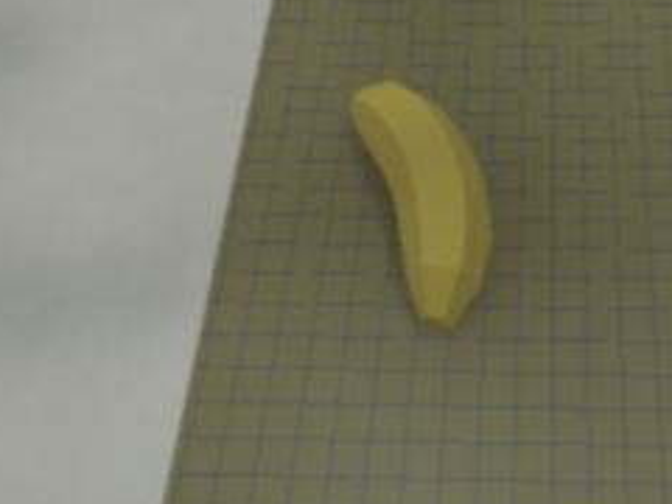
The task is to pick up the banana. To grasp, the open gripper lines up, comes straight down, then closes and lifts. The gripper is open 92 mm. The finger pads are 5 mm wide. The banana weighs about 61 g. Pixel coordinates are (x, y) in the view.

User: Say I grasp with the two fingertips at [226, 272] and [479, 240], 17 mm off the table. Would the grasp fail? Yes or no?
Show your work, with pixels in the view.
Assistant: Way in: a finger hits the banana at [478, 230].
Answer: Yes
